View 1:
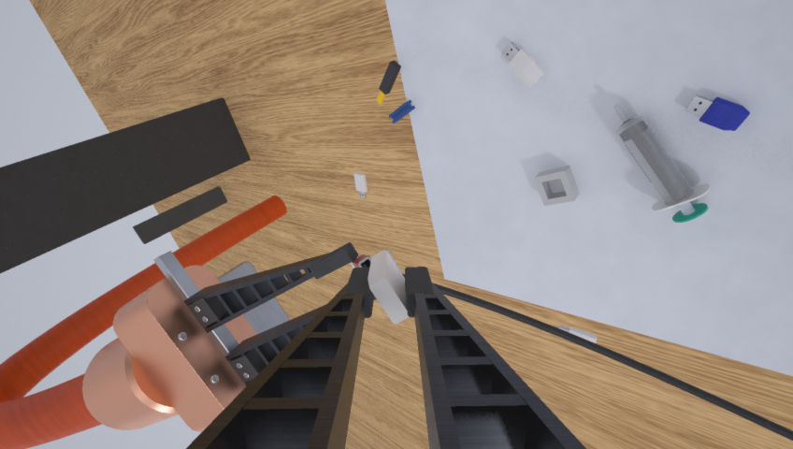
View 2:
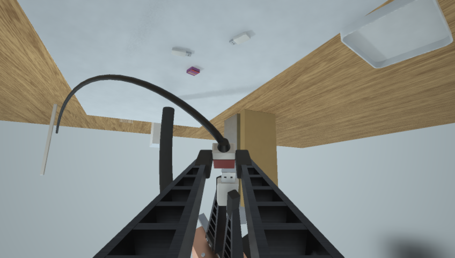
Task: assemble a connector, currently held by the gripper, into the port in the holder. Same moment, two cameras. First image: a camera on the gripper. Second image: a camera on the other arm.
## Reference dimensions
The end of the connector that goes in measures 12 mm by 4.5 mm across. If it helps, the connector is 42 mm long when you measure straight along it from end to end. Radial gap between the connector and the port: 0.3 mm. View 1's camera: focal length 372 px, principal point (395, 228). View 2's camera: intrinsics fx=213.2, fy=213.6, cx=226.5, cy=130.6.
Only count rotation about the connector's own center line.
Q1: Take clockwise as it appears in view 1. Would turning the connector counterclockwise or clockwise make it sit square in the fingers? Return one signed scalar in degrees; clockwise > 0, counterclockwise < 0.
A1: 31
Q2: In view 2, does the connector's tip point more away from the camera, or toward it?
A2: Toward
